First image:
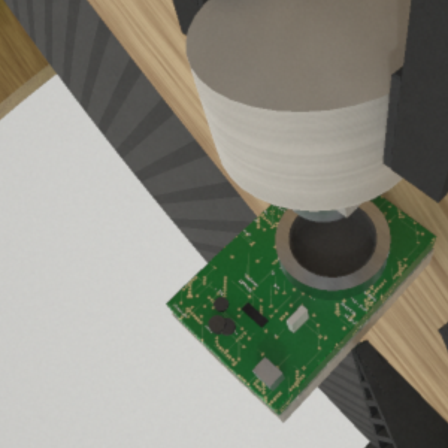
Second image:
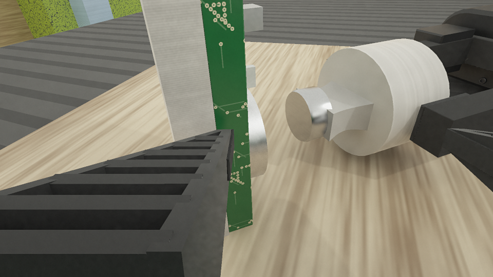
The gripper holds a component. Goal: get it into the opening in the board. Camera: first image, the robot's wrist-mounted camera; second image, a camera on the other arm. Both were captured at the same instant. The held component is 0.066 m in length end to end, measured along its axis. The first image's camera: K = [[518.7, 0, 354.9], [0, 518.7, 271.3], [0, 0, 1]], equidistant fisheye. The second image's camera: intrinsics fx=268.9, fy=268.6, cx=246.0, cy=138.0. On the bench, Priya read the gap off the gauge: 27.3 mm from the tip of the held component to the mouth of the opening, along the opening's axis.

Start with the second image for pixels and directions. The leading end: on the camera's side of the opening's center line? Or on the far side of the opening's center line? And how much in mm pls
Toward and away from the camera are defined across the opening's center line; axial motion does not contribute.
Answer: 3.5 mm to the far side

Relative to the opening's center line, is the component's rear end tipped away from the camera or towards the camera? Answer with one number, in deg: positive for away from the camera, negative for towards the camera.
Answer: 2

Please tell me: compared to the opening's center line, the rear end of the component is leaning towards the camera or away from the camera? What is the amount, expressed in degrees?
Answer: 2° away

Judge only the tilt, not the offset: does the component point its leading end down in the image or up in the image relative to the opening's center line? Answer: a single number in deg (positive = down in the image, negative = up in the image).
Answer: 1
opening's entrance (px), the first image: (332, 237)
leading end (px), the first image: (325, 188)
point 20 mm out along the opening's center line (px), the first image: (332, 208)
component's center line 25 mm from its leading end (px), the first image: (321, 138)
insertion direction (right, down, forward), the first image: [-0.03, 0.42, 0.91]
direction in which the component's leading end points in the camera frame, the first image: [0.00, 0.44, 0.90]
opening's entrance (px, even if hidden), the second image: (249, 130)
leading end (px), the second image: (297, 116)
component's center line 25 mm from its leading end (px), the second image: (338, 106)
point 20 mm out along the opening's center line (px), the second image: (287, 121)
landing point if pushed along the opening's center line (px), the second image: (246, 128)
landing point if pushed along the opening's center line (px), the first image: (326, 229)
